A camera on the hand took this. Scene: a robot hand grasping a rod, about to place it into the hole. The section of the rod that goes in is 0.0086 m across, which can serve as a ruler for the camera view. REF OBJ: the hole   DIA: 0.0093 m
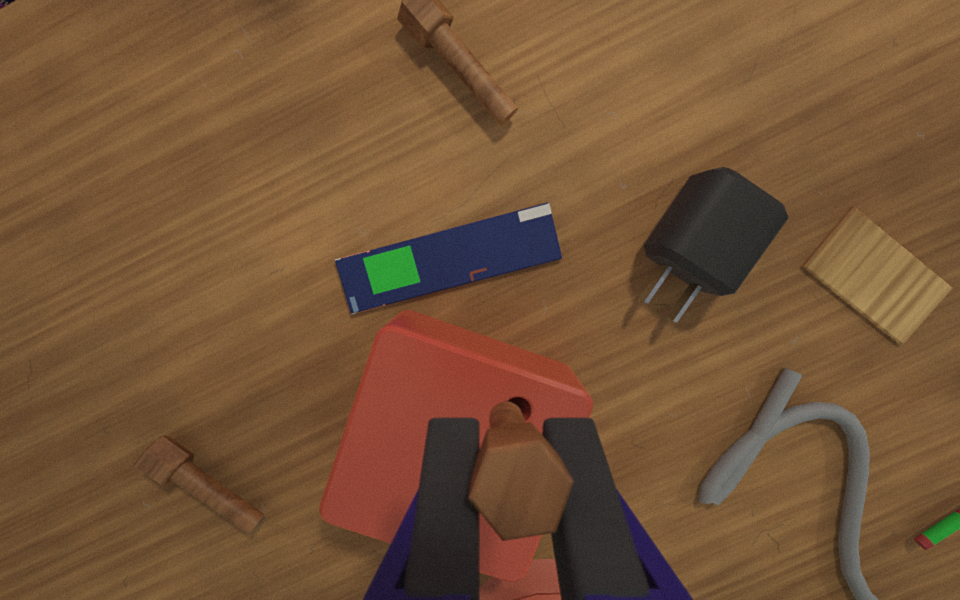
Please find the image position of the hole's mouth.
(517, 411)

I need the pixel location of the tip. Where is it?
(505, 418)

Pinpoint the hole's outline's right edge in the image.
(531, 408)

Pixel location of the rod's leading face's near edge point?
(502, 401)

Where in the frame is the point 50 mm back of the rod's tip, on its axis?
(521, 489)

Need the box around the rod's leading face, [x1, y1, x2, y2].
[489, 401, 522, 435]

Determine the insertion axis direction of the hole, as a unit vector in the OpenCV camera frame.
[0.00, -0.13, 0.99]

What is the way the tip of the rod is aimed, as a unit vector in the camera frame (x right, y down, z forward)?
[0.01, 0.06, 1.00]

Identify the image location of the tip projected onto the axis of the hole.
(527, 455)

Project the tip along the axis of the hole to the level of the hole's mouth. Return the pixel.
(500, 381)

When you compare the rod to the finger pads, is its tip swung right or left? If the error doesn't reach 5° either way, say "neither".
neither

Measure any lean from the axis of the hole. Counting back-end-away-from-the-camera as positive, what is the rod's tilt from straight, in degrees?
-11 degrees

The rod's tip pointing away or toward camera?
away

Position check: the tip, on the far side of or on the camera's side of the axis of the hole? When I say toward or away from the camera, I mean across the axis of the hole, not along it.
Camera's side

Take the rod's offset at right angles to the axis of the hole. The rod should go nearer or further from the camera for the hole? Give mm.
Further, 10.9 mm.

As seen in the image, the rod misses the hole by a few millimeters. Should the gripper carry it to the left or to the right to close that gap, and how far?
To the right, 3.6 mm

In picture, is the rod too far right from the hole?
No
